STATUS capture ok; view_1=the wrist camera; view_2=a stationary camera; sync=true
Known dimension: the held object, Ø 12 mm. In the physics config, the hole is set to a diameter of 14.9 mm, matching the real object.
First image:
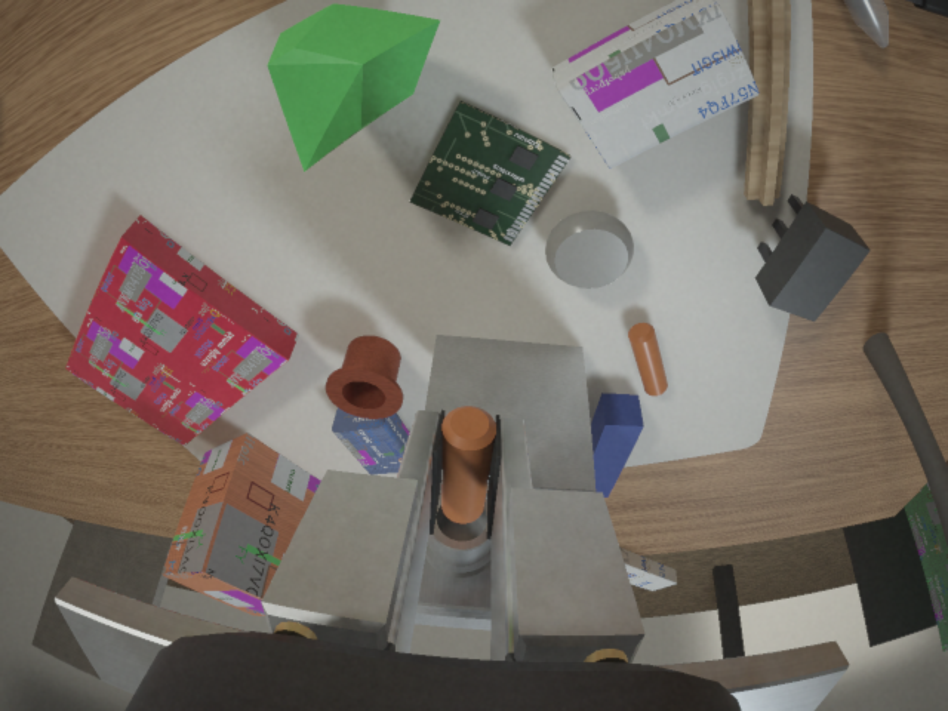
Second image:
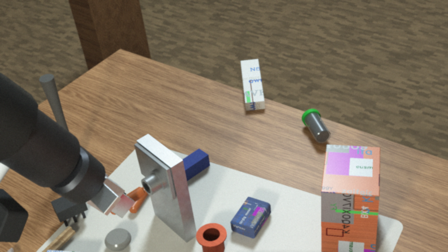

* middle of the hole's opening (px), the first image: [461, 518]
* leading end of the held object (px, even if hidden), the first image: [462, 507]
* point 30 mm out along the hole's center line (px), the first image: [466, 467]
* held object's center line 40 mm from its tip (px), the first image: [469, 428]
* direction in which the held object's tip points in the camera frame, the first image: [-0.05, 0.67, 0.74]
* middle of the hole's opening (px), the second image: [146, 187]
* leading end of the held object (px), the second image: [143, 190]
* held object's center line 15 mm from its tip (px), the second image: [131, 197]
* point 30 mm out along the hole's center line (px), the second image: [123, 201]
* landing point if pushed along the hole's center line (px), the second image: [146, 188]
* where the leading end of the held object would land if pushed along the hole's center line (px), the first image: [462, 514]
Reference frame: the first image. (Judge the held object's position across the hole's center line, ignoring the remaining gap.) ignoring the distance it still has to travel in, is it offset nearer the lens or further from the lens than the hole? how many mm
further from the lens, 1.2 mm
